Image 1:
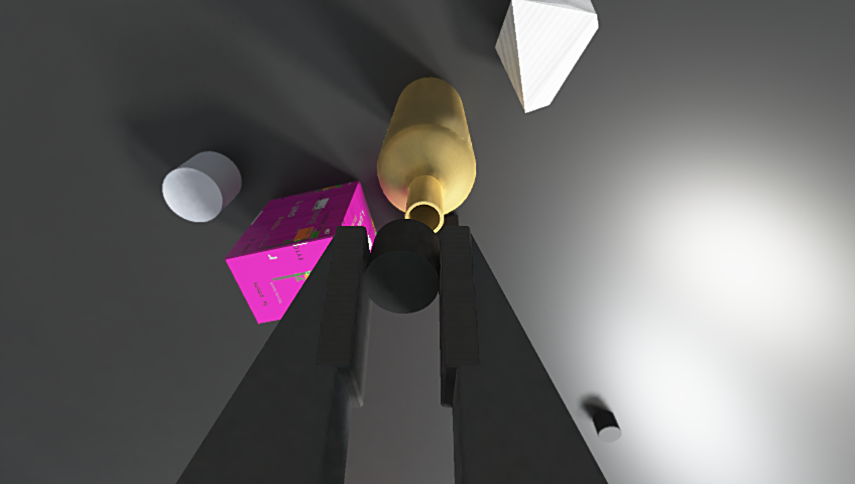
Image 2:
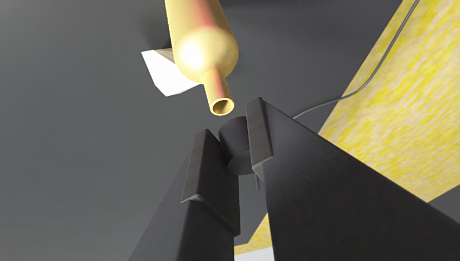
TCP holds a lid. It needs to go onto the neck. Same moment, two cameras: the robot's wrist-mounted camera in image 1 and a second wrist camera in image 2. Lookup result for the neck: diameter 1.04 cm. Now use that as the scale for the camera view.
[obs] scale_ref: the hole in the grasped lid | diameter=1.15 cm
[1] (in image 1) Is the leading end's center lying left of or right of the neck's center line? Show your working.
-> Leading end at [406, 248], neck at [424, 219]
Gap along the axis ≈ 15.3 mm
Pushed straight on, it lands at [409, 219]
Its miss has a component of 13.9 px left
Scale that way ≈ 3.74 px/mm
Offset = 13.9 / 3.74 = 3.7 mm
Final answer: left
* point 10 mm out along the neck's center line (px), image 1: [423, 236]
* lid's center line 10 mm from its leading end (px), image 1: [403, 270]
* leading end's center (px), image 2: [238, 130]
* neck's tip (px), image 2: [222, 107]
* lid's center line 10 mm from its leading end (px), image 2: [245, 151]
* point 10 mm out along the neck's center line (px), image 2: [227, 125]
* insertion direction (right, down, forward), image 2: [-0.23, -0.77, 0.60]
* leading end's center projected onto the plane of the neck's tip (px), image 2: [229, 102]
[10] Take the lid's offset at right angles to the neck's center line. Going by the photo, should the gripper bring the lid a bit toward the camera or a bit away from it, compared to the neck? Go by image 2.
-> A bit away from the camera, 1.7 mm.
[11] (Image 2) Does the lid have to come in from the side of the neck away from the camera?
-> No
